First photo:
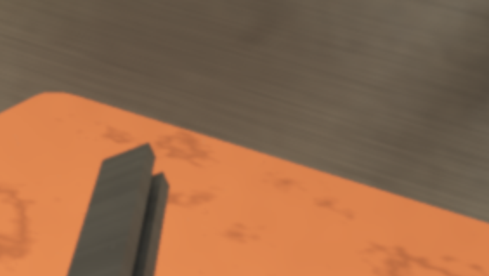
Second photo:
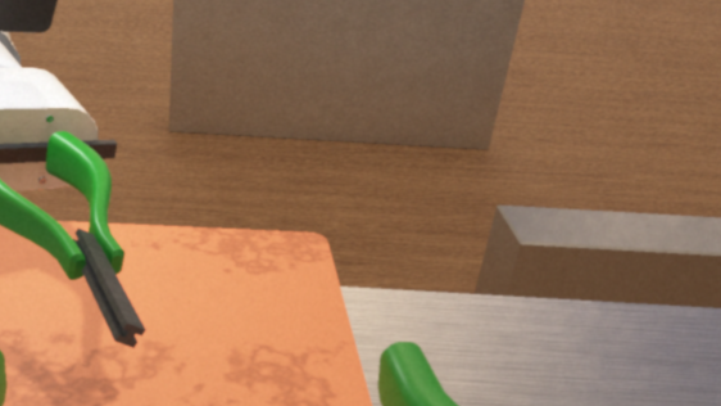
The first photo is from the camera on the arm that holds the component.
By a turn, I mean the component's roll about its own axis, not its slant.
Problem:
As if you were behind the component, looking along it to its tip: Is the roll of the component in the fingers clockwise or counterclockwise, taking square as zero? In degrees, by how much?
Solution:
25.7° counterclockwise
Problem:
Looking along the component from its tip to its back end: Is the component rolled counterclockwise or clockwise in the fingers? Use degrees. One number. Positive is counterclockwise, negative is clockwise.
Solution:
-25.7
